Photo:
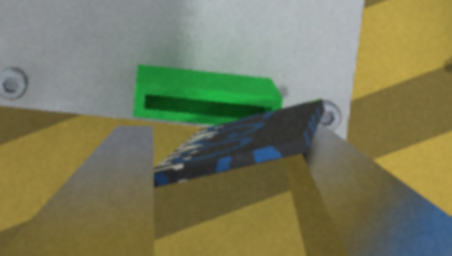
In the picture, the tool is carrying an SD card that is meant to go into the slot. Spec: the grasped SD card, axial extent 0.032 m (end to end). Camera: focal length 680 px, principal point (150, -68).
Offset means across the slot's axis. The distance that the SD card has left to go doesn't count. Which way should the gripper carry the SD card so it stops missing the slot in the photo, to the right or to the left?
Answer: It should carry it to the left.

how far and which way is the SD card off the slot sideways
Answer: 8.8 mm right

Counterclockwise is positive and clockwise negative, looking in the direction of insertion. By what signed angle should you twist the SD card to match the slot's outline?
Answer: -25°

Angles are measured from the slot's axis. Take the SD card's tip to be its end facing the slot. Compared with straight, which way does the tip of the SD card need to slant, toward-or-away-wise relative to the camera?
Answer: Toward the camera

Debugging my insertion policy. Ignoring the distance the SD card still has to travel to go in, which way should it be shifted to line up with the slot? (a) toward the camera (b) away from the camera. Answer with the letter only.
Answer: a

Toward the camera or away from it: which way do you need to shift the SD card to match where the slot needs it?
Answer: Toward

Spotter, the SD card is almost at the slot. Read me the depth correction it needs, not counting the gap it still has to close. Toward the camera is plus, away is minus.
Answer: +3.7 mm

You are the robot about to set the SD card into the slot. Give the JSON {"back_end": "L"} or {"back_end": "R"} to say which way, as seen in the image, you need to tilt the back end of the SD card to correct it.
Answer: {"back_end": "R"}

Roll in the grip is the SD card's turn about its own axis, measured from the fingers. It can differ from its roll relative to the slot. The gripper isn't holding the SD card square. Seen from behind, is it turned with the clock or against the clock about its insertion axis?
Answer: It's turned against the clock.

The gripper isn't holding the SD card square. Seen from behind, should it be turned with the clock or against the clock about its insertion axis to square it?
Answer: It should be turned with the clock.
